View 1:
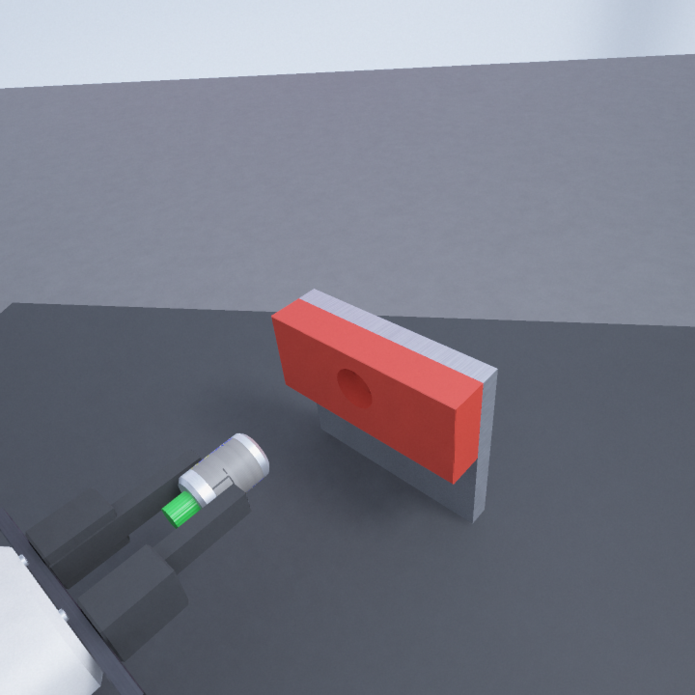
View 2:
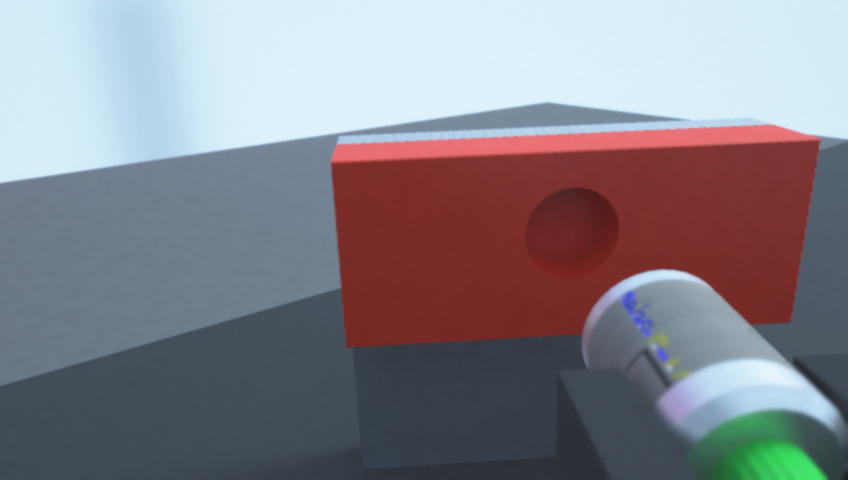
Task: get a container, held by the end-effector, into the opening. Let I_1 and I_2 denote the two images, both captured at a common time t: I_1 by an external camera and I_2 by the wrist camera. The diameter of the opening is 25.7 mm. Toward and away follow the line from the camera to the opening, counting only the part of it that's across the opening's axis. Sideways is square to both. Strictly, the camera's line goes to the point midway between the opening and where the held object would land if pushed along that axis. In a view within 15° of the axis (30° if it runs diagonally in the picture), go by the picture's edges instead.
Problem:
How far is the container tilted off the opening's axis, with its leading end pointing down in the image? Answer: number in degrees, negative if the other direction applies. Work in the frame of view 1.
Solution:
-1
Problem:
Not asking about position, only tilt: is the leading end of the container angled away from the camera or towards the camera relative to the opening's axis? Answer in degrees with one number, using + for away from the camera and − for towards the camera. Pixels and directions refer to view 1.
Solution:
-2
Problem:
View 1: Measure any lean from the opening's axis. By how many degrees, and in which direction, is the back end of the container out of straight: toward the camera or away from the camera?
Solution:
2°, away from the camera
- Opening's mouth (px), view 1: (354, 388)
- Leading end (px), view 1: (254, 451)
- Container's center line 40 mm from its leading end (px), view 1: (186, 506)
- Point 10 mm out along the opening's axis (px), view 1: (341, 399)
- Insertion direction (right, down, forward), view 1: [0.67, -0.51, 0.54]
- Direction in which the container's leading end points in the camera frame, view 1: [0.68, -0.53, 0.51]
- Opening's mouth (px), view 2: (572, 233)
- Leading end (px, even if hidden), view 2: (649, 330)
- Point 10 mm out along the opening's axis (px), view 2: (582, 246)
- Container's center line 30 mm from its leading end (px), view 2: (732, 444)
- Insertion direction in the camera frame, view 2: [-0.05, -0.33, 0.94]
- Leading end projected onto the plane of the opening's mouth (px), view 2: (556, 217)
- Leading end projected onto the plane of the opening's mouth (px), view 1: (347, 379)
